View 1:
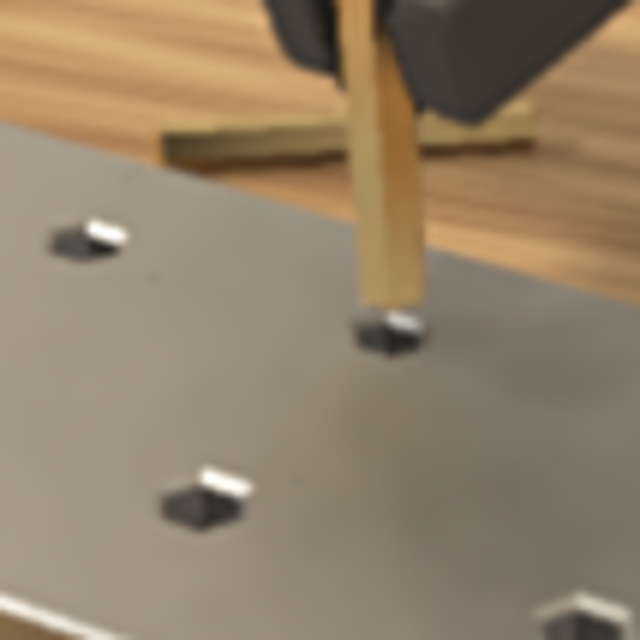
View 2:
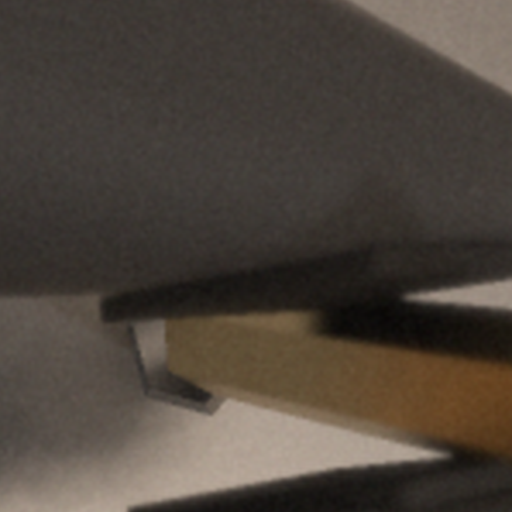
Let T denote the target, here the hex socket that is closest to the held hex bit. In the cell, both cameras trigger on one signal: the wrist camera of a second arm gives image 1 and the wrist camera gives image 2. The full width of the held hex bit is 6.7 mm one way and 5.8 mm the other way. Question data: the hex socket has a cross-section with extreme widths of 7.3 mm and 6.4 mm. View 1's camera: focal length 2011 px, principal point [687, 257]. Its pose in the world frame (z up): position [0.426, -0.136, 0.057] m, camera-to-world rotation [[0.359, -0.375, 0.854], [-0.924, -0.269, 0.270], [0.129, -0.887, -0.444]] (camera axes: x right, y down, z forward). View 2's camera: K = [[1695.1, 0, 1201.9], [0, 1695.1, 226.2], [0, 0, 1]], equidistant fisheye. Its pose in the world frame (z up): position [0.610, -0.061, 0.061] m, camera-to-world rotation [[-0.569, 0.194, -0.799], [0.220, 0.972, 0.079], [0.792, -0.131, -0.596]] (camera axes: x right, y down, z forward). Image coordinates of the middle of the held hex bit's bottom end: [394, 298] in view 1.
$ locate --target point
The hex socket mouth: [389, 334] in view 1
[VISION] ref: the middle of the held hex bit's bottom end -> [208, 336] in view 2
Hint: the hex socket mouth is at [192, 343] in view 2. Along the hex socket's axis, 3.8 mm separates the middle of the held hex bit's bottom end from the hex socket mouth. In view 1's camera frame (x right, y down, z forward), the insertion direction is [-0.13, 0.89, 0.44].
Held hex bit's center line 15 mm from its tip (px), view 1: [384, 148]
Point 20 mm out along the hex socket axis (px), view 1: [403, 141]
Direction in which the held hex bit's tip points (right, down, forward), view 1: [0.00, 0.92, 0.39]
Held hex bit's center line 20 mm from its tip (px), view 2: [353, 363]
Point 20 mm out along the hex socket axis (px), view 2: [317, 312]
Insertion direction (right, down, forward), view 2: [-0.79, 0.13, 0.60]
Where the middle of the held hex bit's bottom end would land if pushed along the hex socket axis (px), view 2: [188, 341]
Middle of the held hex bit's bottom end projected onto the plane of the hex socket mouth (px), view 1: [392, 334]
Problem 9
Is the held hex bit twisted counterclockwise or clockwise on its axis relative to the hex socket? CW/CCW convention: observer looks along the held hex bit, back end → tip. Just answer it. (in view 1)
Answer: Clockwise
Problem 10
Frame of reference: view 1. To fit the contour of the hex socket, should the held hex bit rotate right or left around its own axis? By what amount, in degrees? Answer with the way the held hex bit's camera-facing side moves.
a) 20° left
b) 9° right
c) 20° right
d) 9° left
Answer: b
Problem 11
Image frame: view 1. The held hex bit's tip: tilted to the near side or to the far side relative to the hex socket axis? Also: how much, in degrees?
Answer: 4° to the near side
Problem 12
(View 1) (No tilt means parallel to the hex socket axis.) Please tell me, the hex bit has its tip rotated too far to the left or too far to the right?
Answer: Too far to the right.
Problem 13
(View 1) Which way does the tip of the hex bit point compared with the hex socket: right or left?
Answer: Right
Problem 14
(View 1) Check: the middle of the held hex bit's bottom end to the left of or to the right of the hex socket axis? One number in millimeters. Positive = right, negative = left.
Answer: 0
